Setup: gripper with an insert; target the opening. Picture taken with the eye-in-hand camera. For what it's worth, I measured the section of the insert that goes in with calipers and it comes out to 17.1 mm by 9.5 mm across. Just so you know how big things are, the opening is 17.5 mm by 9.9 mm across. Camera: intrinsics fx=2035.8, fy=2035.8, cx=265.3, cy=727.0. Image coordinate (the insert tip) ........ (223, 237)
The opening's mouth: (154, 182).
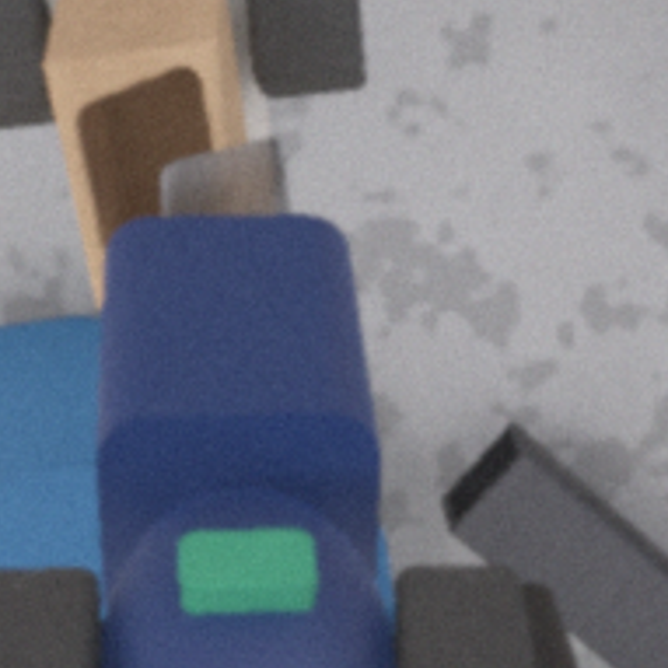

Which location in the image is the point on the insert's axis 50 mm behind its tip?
(244, 633)
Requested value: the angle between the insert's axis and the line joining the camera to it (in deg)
27.0°
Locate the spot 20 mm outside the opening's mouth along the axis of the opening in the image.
(141, 312)
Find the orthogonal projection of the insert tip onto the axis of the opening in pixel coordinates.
(152, 198)
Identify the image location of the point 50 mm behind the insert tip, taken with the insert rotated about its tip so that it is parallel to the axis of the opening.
(208, 640)
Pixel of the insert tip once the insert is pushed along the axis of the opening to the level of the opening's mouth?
(224, 222)
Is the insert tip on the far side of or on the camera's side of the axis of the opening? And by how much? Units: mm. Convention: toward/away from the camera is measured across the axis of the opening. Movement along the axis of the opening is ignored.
Far side, 3 mm
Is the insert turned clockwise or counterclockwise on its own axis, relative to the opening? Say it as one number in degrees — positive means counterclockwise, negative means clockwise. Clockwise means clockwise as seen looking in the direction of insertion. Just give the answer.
-8.2
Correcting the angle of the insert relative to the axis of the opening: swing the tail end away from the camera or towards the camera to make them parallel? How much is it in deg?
Away, 0.8°
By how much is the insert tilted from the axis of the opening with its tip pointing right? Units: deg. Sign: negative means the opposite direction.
-2.4
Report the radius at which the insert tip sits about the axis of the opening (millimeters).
6 mm
